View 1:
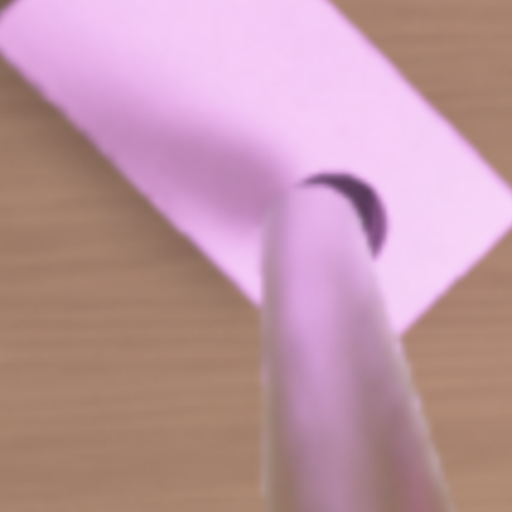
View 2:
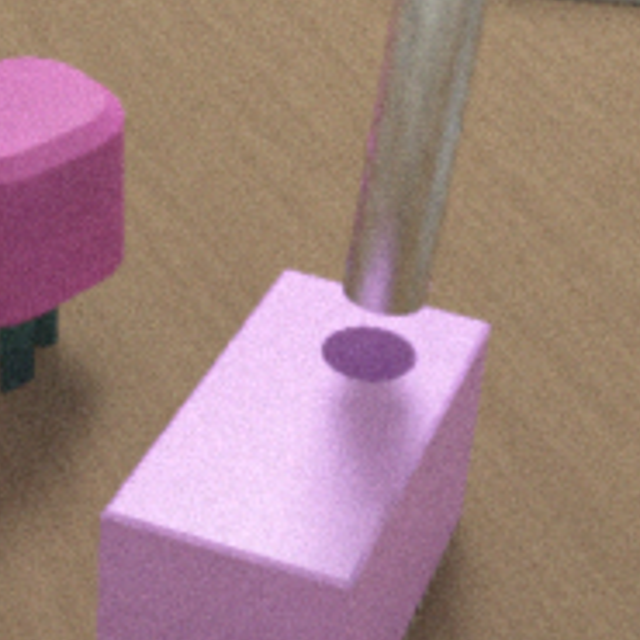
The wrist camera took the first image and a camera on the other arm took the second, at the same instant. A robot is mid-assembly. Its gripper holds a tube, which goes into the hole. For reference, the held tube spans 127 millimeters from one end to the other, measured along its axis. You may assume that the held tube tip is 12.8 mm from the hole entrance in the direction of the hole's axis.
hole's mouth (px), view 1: (333, 225)
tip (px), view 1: (310, 235)
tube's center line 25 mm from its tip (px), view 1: (319, 286)
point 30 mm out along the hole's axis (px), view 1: (347, 262)
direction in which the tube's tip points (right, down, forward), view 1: [-0.10, -0.18, 0.98]
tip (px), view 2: (385, 292)
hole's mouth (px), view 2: (369, 353)
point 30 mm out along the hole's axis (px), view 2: (389, 175)
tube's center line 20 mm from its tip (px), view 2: (409, 168)
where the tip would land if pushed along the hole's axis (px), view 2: (376, 366)
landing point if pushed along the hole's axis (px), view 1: (307, 221)

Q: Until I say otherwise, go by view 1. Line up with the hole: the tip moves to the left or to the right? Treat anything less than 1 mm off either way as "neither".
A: right

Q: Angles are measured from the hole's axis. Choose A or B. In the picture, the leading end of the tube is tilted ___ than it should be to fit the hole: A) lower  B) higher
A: B

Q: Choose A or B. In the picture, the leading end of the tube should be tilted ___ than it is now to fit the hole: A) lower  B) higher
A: A

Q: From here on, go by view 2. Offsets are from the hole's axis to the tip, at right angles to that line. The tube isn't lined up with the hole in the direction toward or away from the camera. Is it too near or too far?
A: Too near

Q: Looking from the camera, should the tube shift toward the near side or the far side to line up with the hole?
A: Far side
